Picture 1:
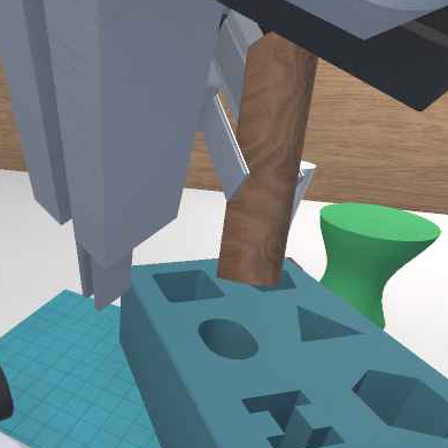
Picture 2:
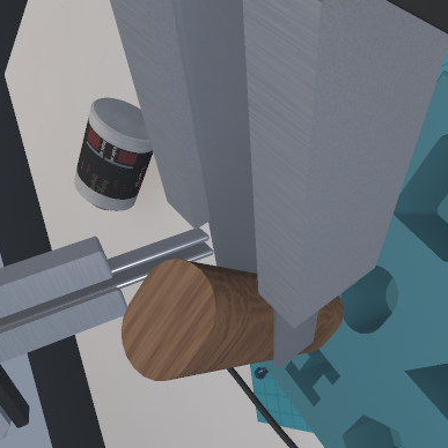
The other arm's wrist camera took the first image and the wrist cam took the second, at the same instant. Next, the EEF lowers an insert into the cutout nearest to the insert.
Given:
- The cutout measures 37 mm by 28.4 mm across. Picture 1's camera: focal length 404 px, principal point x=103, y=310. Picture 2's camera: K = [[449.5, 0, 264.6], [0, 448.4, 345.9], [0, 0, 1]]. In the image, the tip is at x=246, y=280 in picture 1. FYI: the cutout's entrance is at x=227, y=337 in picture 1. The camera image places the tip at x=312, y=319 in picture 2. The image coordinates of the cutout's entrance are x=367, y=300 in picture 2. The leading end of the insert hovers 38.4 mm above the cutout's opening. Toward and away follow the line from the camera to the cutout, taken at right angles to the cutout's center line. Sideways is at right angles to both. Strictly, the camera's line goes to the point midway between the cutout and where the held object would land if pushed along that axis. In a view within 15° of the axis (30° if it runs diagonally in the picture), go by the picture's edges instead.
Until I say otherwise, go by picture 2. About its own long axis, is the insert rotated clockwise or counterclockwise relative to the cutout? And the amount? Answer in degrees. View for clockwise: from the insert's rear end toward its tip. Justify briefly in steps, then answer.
Across its tip, its midline runs from x=290, y=345 to x=334, y=291
Matched to the cutout, that would run from x=289, y=343 to x=336, y=293
So it's rolled about 3° counterclockwise
So: Counterclockwise, 3 degrees
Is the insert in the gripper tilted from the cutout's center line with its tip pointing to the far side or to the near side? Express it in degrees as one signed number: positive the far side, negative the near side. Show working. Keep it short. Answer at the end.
If it were straight, the insert would be seen about 42° from end-on
It's seen about 21° from end-on
Its rear end leans 42 - 21 = 21° to the near side, so its tip points to the far side
So: 21
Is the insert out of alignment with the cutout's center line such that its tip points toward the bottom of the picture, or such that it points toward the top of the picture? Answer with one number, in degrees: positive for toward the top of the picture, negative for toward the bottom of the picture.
-4
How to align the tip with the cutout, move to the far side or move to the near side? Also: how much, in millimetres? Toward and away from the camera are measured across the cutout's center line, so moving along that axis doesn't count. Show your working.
Picture 2: tip at x=312, y=319, cutout at x=367, y=300
Picture 1: tip at x=246, y=280, cutout at x=227, y=337
Let g be the gap along the axis, d the offset away from picture 2's camera, and s the offset downward in picture 2
s ≈ 3.1 mm
In picture 2 it looks 25.5 mm out along the axis: 0.57 g + 0.82 d - 0.01 s = 25.5
In picture 1 it looks 28.8 mm out along the axis: 0.82 g - 0.57 d - 0.02 s = 28.8
Solving: g = 38.3 mm, d = 4.5 mm
So: Near side, 4.5 mm
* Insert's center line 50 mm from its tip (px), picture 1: x=263, y=172
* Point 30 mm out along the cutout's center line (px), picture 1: x=237, y=290
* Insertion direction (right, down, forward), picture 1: [-0.01, 0.84, 0.55]
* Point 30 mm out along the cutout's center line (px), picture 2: x=329, y=308
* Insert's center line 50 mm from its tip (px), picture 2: x=261, y=319
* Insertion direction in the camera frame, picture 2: [0.72, -0.19, 0.66]
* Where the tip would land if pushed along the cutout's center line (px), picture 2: x=361, y=308
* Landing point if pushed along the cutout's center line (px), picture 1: x=232, y=343
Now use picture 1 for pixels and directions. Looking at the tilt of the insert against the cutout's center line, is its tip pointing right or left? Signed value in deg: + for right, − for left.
4
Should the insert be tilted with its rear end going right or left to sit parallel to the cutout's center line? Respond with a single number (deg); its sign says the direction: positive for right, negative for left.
4
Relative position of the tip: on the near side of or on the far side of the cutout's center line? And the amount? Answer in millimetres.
Near side, 4.6 mm
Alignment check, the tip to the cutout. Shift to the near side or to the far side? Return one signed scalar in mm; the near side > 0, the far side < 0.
-4.6
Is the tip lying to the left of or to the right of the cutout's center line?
Right
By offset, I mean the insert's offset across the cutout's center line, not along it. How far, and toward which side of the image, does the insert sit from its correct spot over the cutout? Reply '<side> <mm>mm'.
right 3.0mm
